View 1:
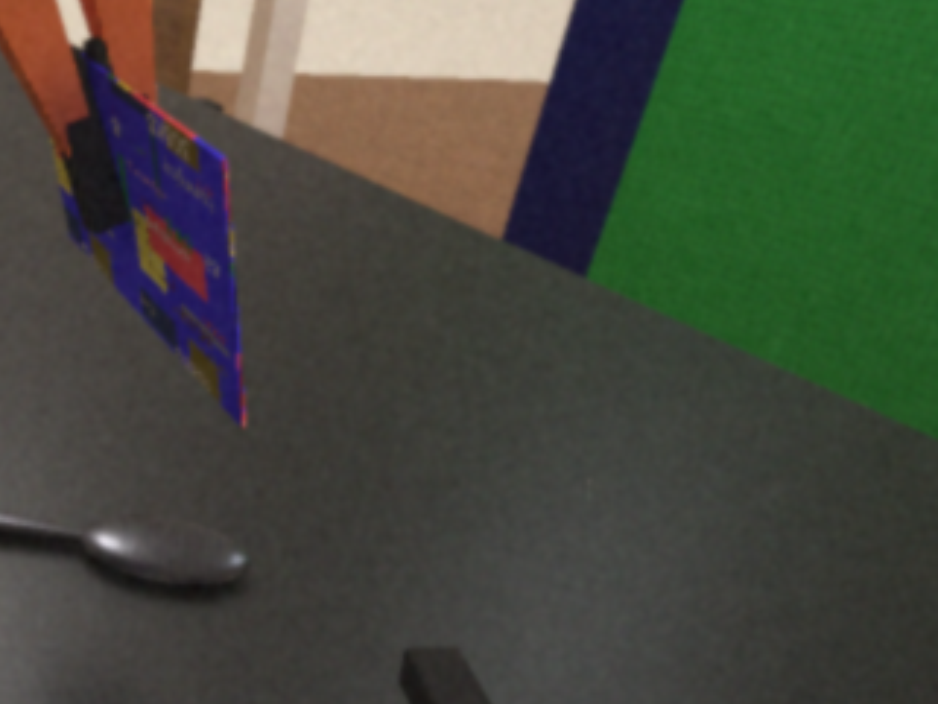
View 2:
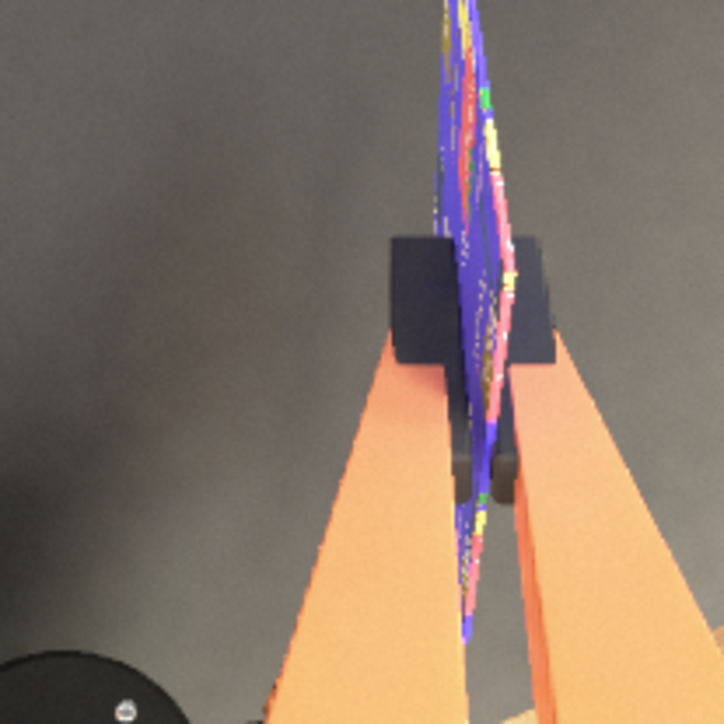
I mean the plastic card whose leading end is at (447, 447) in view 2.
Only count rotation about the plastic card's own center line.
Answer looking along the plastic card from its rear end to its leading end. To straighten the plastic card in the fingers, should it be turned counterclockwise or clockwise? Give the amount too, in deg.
clockwise, 3 deg
